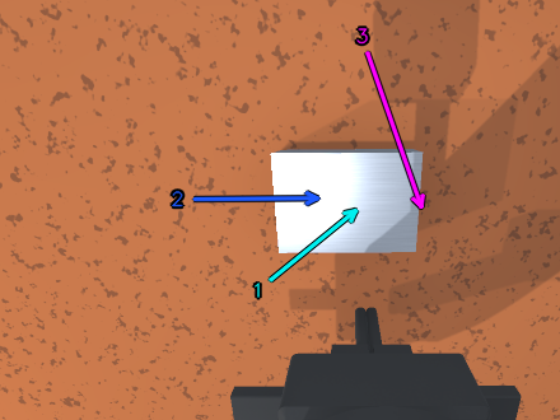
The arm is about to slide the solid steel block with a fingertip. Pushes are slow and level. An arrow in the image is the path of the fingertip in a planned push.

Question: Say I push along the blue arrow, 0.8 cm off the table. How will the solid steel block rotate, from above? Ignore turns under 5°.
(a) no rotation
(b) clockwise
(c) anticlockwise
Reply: a

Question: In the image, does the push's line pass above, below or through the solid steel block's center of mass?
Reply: Through it

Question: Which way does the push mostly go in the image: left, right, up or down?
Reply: right

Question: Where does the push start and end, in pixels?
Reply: From (194, 199) to (317, 198)
